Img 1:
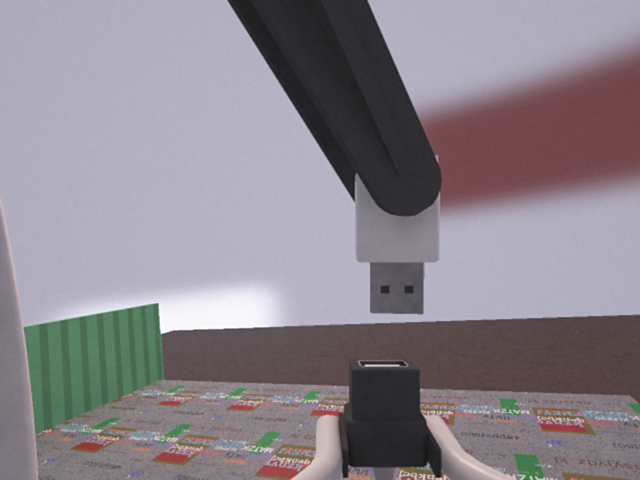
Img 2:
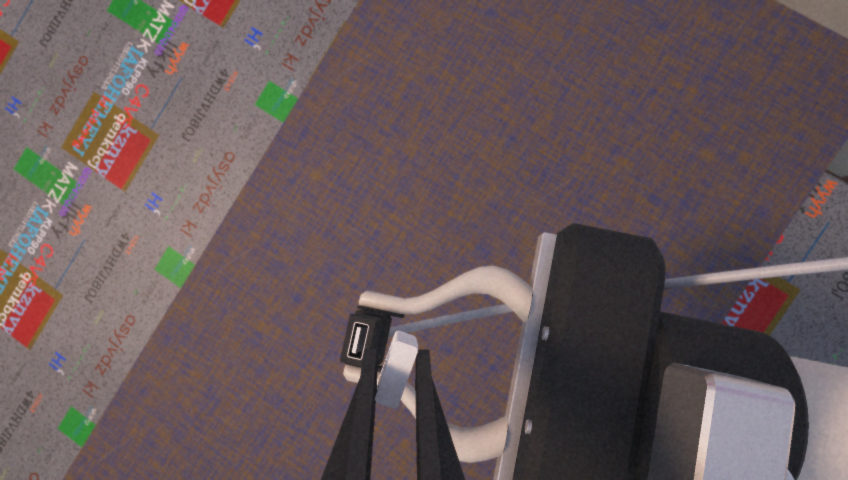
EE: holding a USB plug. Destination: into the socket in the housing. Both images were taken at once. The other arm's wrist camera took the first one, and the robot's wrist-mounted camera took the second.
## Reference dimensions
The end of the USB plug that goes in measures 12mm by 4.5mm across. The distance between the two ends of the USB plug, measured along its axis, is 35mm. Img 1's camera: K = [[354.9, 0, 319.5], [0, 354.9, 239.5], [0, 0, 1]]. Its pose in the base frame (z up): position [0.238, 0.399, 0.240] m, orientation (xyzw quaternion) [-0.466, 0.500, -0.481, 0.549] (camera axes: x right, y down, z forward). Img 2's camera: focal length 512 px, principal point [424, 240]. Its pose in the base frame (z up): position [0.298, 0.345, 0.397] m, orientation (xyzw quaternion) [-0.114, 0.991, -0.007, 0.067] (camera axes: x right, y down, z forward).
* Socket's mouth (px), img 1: [382, 363]
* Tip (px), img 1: [396, 311]
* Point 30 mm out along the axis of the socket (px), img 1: [381, 256]
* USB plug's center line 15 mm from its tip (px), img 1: [396, 247]
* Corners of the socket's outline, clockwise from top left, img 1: [359, 361], [403, 361], [407, 366], [361, 366]
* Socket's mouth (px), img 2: [358, 340]
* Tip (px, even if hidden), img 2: [397, 355]
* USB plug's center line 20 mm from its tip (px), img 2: [396, 365]
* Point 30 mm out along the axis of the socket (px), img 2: [335, 347]
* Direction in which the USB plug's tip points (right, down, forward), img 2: [-0.05, 0.07, 1.00]
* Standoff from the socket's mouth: 17 mm
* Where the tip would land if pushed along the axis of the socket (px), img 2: [404, 350]
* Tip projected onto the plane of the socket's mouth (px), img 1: [397, 385]
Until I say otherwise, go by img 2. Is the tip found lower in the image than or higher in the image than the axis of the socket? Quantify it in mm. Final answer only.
4 mm lower
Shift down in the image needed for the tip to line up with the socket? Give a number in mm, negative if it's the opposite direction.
-4
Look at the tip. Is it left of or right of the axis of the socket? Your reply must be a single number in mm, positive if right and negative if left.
18
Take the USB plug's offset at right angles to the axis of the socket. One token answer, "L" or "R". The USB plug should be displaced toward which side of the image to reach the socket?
L
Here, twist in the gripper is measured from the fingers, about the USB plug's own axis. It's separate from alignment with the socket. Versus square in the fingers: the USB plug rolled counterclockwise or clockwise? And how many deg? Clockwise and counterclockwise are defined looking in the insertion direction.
19° clockwise
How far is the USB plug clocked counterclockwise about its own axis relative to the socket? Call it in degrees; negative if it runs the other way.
-8
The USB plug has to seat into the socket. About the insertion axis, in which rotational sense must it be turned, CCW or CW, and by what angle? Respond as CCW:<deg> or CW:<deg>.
CCW:8
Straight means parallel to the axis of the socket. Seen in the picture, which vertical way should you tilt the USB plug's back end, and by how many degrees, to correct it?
Up, 3°
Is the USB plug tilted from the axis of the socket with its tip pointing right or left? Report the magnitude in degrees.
9° left
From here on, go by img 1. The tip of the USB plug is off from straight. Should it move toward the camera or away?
toward
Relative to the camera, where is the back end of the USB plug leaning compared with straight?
Toward the camera
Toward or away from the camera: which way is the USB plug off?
Toward the camera
